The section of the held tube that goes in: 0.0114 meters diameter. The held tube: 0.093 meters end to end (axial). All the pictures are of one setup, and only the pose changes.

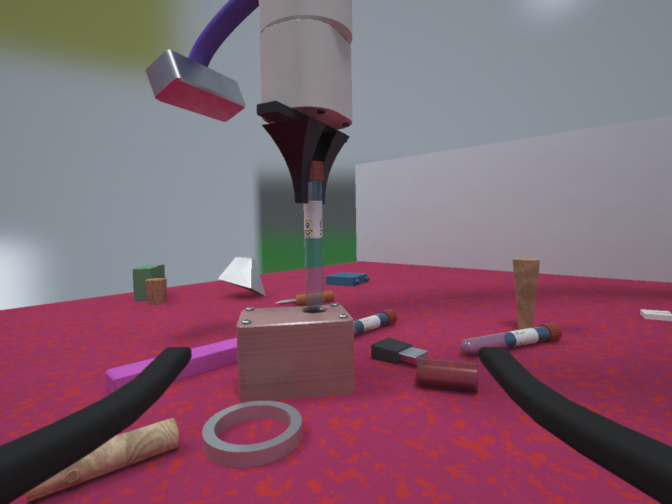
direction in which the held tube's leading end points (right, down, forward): [0.02, 1.00, 0.05]

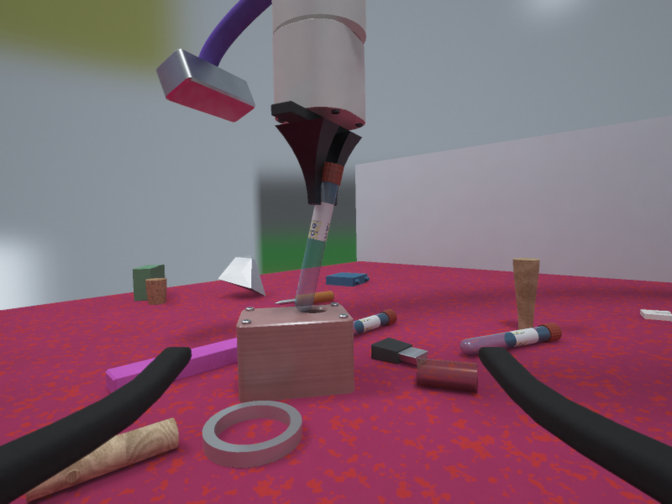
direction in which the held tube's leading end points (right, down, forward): [-0.21, 0.98, 0.03]

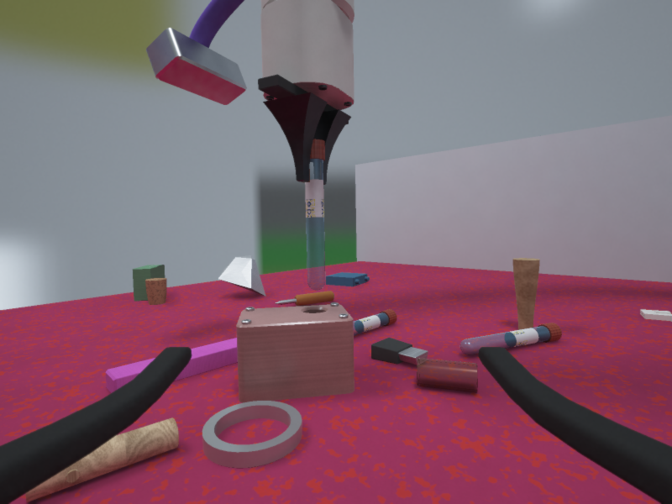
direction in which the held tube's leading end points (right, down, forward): [0.02, 1.00, 0.05]

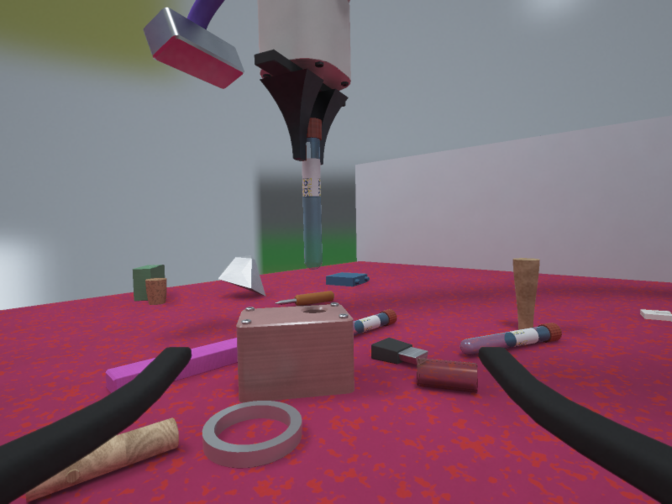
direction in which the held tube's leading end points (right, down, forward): [0.02, 1.00, 0.05]

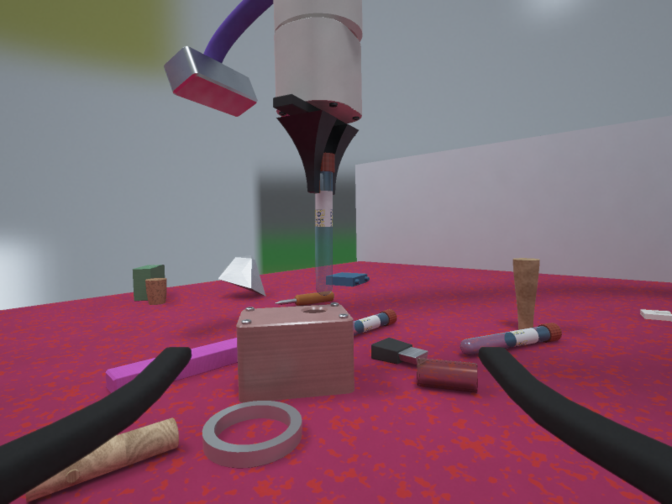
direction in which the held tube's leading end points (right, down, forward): [0.00, 1.00, 0.06]

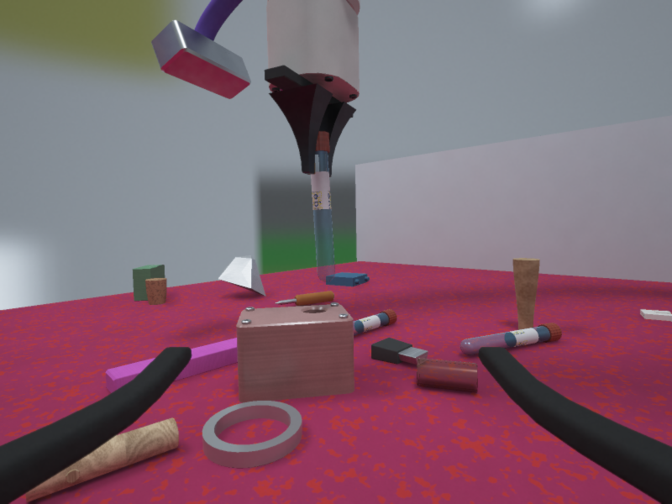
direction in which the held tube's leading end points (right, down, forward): [0.06, 1.00, 0.06]

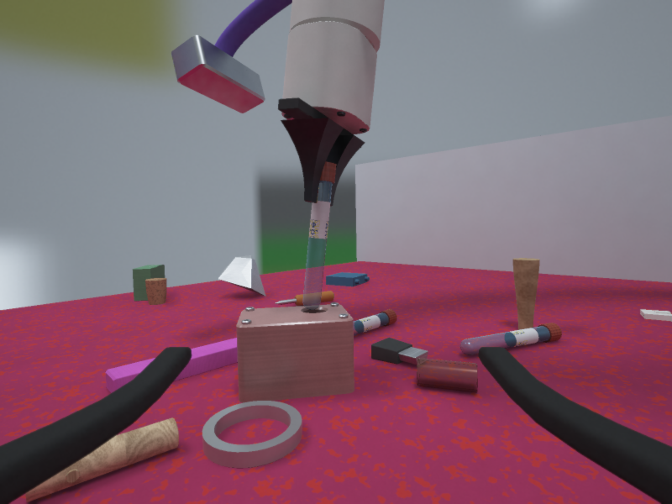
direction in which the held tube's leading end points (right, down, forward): [-0.10, 0.99, 0.04]

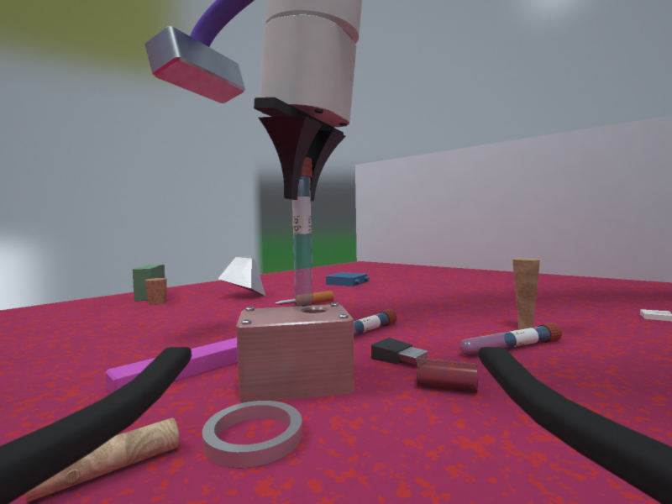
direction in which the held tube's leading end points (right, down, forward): [0.02, 1.00, 0.02]
